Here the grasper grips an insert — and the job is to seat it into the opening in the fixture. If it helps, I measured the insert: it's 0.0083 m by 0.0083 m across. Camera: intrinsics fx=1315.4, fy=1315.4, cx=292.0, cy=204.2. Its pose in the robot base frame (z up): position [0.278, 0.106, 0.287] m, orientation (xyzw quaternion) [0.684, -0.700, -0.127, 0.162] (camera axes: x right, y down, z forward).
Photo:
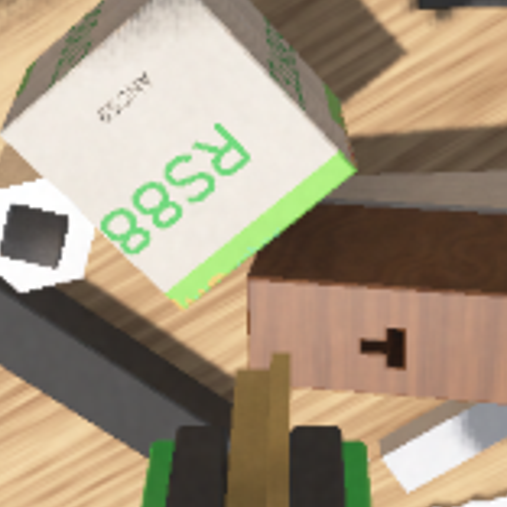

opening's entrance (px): [382, 348]
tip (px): [263, 375]
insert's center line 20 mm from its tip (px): [260, 450]
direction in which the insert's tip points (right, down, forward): [0.00, -0.40, 0.92]
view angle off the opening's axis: 30°
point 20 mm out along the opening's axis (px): [371, 400]
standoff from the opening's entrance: 61.3 mm
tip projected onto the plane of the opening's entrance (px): [321, 214]
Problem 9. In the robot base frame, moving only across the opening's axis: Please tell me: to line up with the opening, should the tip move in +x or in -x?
-x
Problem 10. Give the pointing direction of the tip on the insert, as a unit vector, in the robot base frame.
[0.00, -0.05, -1.00]
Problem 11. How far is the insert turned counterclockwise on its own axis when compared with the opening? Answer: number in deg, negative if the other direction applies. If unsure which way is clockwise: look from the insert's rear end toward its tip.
-1
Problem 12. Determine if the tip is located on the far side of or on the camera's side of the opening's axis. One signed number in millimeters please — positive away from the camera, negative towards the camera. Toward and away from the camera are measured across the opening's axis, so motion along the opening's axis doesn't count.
-25.3
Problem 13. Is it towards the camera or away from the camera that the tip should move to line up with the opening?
away
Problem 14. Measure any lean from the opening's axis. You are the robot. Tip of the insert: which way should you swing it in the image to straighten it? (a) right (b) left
a
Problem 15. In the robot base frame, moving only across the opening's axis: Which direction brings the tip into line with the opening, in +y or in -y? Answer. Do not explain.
-y
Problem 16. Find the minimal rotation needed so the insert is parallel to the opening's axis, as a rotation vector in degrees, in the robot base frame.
[-10, 0, 0]
